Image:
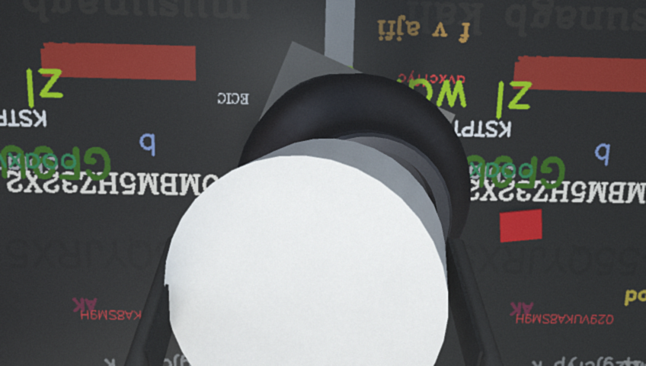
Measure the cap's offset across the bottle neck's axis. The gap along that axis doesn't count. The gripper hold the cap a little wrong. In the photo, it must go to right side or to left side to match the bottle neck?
Right side
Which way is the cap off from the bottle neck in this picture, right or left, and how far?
Left, 12 mm
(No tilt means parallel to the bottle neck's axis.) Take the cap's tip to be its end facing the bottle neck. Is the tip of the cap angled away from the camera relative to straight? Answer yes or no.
yes
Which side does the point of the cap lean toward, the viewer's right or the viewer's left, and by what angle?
The viewer's right, 12°
